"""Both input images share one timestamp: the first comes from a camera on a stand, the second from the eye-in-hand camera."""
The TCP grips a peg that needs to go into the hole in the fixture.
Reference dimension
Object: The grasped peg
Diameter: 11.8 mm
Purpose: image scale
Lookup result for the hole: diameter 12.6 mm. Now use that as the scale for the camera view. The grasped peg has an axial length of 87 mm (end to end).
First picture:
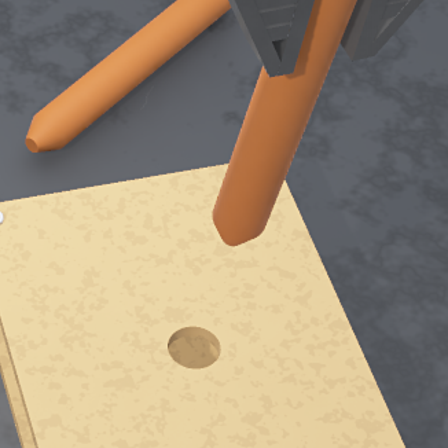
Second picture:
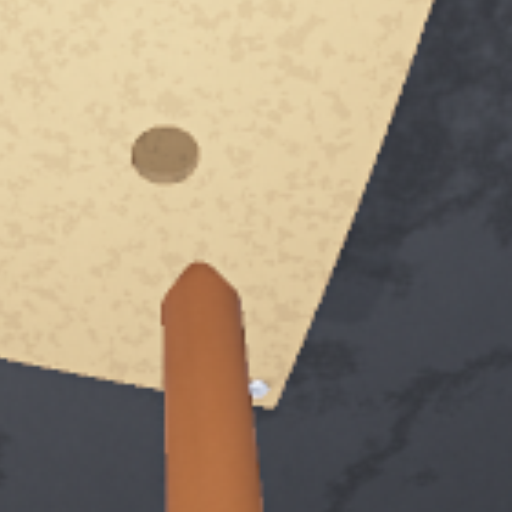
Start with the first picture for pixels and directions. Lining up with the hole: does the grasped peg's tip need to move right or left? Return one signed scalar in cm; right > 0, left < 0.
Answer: -0.4
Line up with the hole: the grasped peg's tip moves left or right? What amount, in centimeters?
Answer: 0.4 cm left
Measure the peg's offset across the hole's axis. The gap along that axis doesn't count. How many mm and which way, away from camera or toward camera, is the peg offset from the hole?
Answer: 3 mm away from the camera.
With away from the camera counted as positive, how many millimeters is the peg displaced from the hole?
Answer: 3 mm
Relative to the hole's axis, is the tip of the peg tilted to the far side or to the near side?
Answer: far side
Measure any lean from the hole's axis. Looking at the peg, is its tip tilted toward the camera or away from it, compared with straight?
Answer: away
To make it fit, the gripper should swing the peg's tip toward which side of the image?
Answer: Right
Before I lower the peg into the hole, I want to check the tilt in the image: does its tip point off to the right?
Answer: No
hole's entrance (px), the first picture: [194, 347]
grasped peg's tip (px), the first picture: [232, 237]
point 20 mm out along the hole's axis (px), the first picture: [203, 294]
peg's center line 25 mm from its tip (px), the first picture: [258, 166]
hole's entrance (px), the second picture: [165, 155]
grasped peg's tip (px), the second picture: [198, 273]
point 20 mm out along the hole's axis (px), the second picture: [165, 215]
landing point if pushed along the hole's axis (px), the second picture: [193, 154]
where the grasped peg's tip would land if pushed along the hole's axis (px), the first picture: [212, 339]
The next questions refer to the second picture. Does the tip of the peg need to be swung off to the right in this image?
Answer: Yes.
